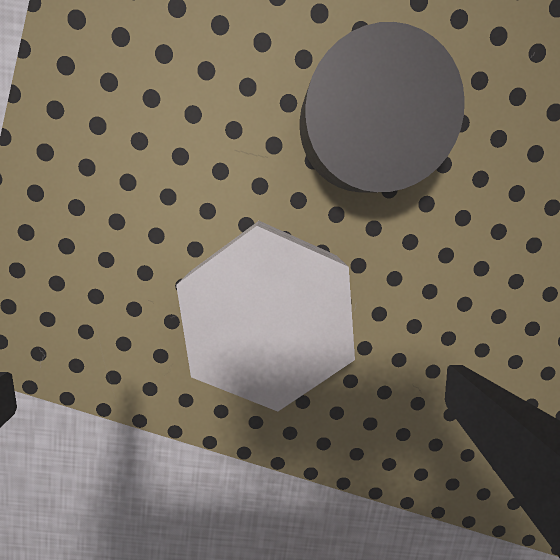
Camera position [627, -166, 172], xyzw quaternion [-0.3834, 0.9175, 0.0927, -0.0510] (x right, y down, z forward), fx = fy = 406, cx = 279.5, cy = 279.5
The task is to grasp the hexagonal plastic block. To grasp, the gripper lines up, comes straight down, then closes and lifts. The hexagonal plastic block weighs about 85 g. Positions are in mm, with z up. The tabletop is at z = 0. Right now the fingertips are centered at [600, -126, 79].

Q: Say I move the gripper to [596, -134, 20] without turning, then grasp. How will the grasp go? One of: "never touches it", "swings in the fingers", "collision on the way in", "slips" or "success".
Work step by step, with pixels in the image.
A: Open fingertips: [128, 312] and [403, 308]
Their height above the table: 20 mm
Way in: clear.
The fingers overlap it by 7 mm from their tips.
Width at the pads: 63 mm
Once gripped, the pads press on it about 5° from head-on.
Weight: about 85 g
Center of mass: [268, 312], 3 mm horizontally from the middle of where it's gripped
The pads can hold that.
Answer: success

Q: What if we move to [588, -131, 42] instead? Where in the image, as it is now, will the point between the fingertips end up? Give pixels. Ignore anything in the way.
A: [278, 349]

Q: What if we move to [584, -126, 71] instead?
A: [277, 412]
